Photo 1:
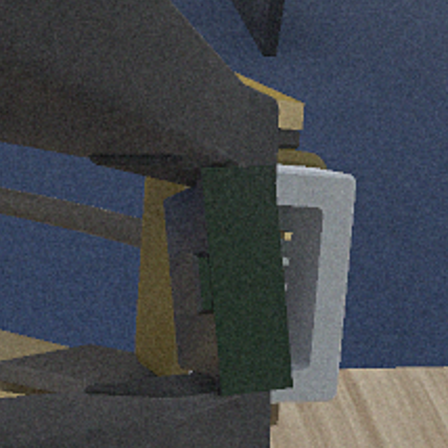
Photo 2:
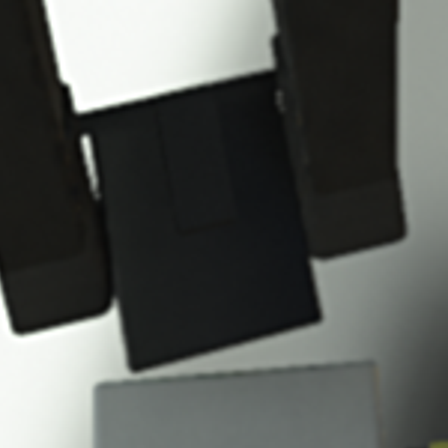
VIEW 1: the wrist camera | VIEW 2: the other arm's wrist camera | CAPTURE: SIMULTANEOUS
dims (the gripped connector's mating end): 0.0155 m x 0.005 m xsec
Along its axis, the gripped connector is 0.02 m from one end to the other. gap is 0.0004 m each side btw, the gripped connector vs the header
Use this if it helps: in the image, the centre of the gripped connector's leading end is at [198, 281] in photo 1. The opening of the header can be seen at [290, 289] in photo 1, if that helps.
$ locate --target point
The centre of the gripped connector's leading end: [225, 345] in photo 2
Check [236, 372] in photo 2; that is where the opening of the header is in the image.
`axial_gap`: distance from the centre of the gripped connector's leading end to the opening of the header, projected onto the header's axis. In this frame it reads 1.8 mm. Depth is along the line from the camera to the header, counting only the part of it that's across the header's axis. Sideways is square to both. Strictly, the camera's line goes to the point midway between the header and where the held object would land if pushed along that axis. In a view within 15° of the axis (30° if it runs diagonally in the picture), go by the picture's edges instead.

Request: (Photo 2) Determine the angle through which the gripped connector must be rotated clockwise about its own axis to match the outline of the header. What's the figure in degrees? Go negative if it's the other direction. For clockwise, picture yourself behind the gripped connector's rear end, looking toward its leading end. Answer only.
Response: 7
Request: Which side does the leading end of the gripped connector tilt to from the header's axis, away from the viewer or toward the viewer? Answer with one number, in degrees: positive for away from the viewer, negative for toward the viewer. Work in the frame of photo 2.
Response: 9
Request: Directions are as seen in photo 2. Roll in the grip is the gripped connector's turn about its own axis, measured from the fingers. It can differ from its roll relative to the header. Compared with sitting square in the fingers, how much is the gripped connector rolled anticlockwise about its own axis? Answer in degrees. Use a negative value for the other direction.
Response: 7
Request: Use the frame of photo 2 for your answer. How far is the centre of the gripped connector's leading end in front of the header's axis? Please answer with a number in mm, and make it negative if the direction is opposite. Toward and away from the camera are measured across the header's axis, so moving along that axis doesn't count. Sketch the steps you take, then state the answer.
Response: Photo 2: leading end at [225, 345], header at [236, 372]
Photo 1: leading end at [198, 281], header at [290, 289]
Let g be the gap along the axis, d the offset away from photo 2's camera, and s the offset to the right in photo 2
s ≈ -0.8 mm
In photo 2 it looks 2.0 mm out along the axis: 1.0 g - 0.02 d = 2.0
In photo 1 it looks -7.9 mm out along the axis: 0.43 g + 0.85 d + 0.3 s = -7.9
Solving: g = 1.8 mm, d = -9.9 mm
Final answer: 9.9
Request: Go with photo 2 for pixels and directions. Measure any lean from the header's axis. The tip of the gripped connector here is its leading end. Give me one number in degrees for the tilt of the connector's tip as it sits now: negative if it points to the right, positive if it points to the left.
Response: -9°
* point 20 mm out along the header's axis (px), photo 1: [387, 329]
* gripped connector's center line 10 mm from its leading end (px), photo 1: [220, 280]
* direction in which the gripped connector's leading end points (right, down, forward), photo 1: [-0.41, -0.03, 0.91]
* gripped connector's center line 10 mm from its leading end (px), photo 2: [201, 214]
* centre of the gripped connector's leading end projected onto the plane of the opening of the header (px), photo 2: [226, 370]
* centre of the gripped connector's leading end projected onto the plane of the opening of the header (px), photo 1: [191, 278]
